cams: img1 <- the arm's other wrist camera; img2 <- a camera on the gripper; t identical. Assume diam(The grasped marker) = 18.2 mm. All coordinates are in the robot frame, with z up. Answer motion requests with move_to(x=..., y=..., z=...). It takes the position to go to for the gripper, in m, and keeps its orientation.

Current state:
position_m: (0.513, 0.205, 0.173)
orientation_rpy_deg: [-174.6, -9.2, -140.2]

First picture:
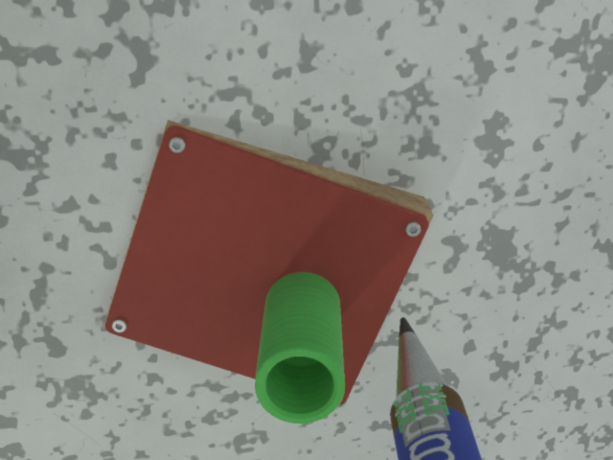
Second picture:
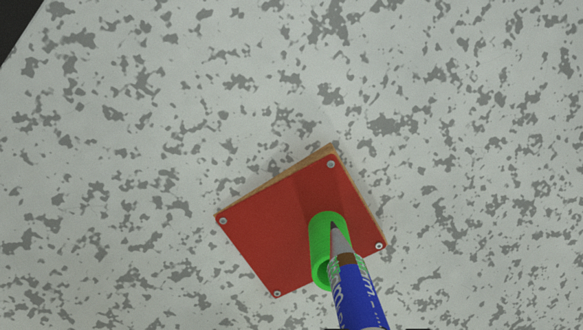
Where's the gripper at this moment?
(0.513, 0.205, 0.173)
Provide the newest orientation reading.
[-174.6, -9.2, -140.2]
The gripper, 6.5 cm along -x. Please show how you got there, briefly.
Now at (0.513, 0.205, 0.173)
Move by (-0.065, 0.000, 0.000)
x: 0.513 - 0.065 = 0.448
y: 0.205 + 0.000 = 0.205
z: 0.173 + 0.000 = 0.173
Answer: move_to(x=0.448, y=0.205, z=0.173)
